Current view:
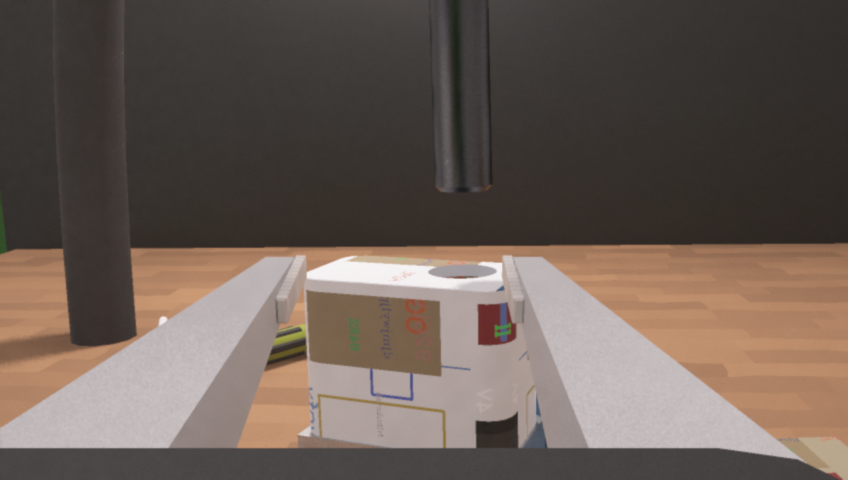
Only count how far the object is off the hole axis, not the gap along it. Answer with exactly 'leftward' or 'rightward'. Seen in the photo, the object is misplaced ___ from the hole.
rightward
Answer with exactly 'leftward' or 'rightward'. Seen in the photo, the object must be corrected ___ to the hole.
leftward
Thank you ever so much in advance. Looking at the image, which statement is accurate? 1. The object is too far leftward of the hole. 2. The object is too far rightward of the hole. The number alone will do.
2
